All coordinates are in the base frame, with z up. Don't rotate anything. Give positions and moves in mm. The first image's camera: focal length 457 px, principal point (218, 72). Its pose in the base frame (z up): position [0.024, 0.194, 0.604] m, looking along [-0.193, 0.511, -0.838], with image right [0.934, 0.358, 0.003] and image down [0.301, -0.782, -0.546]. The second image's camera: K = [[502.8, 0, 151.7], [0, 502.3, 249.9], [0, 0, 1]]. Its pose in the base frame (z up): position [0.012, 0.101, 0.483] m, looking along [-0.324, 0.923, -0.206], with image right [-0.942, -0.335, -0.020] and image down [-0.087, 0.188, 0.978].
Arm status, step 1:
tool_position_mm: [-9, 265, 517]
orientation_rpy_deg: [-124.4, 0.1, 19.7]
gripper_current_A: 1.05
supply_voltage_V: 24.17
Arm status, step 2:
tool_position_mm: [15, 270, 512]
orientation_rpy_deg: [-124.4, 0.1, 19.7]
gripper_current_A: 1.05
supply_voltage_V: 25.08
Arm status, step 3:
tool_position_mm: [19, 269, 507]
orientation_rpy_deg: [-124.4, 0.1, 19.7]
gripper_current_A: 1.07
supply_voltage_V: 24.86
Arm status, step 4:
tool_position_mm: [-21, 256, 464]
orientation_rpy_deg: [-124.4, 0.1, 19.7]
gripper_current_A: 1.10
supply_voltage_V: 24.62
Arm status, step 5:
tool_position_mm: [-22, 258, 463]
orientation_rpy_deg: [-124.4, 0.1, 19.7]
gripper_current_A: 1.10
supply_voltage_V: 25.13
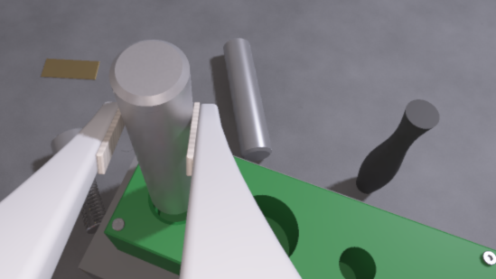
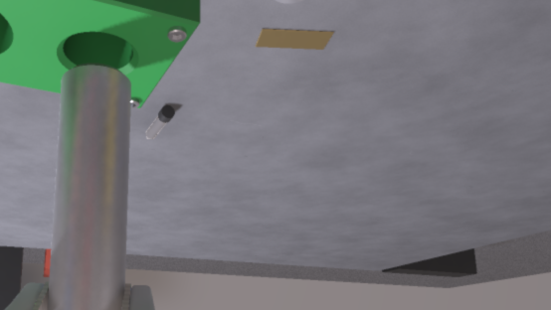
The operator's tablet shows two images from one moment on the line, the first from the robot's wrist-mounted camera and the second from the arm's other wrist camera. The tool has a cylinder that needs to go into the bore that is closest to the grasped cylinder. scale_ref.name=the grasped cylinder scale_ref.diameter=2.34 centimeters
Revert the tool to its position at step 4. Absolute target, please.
[-21, 256, 464]
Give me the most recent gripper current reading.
1.10 A
